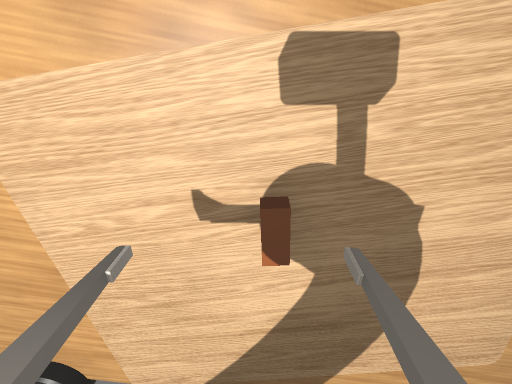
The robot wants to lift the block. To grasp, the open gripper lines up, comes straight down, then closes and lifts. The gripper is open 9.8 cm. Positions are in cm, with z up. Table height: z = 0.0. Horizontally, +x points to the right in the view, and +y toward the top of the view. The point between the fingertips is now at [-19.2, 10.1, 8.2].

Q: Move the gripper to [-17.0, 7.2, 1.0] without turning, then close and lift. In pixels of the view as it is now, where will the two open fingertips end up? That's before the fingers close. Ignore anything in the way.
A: [211, 221] and [337, 222]

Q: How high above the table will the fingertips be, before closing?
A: 1.0 cm

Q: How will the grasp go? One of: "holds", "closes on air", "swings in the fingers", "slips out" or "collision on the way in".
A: holds

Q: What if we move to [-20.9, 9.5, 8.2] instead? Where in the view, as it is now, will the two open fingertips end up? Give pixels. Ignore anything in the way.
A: [98, 259] and [304, 261]

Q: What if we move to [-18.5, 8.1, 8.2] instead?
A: [153, 282] and [350, 284]

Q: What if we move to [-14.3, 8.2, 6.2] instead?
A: [241, 256] and [413, 257]
